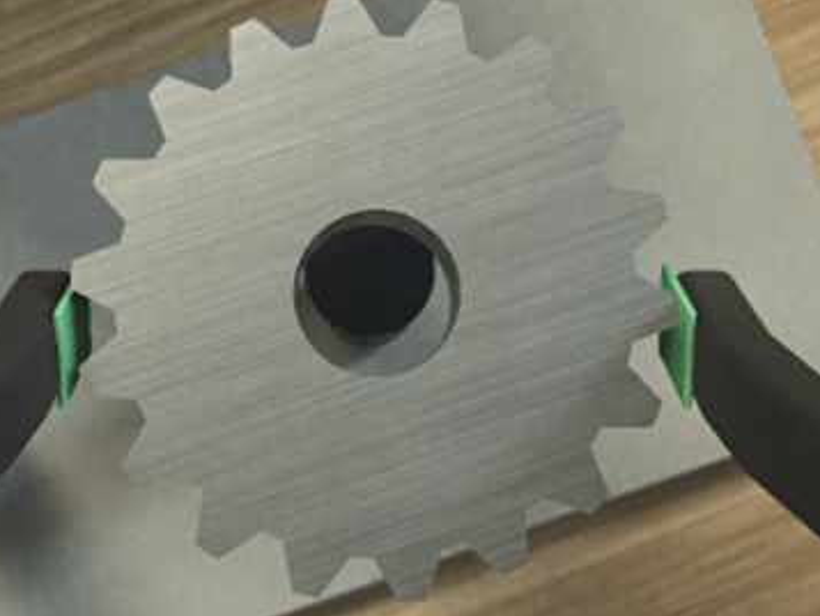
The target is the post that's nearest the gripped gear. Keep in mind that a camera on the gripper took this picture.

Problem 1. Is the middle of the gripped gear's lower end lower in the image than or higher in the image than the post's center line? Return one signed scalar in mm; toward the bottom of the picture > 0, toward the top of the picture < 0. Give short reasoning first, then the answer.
Leading end at [372, 302], post at [369, 270]
Gap along the axis ≈ 17.4 mm
Pushed straight on, it lands at [371, 309]
Its miss has a component of 38.6 px toward the bottom of the picture
Scale that way ≈ 10.1 px/mm
Offset = 38.6 / 10.1 = 3.8 mm
Answer: 3.8

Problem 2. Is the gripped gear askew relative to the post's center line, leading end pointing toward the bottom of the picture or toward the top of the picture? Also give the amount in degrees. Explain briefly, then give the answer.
Leading end at [372, 302]
10 mm back along its center line: [376, 294]
If it were straight, that would be at [373, 297]
The difference has a component of 2.5 px toward the top of the picture
At about 11.92 px/mm, that's 2.5 / 11.92 = 0.2 mm
Its rear end leans asin(0.2 / 10) = 1° that way, so its leading end points toward the bottom of the picture
Answer: 1 degree down

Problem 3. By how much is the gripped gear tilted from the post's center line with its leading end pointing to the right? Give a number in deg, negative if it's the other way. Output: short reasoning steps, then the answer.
Leading end at [372, 302]
10 mm back along its center line: [376, 294]
If it were straight, that would be at [373, 297]
The difference has a component of 2.9 px to the right
At about 11.91 px/mm, that's 2.9 / 11.91 = 0.2 mm
Its rear end leans asin(0.2 / 10) = 1° that way, so its leading end points to the left
Answer: -1
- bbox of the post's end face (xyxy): [304, 205, 435, 336]
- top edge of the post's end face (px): [369, 205]
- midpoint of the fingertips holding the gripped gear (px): [374, 308]
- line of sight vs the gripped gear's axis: 4 degrees
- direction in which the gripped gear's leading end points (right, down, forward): [-0.03, 0.11, 0.99]
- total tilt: 2 degrees
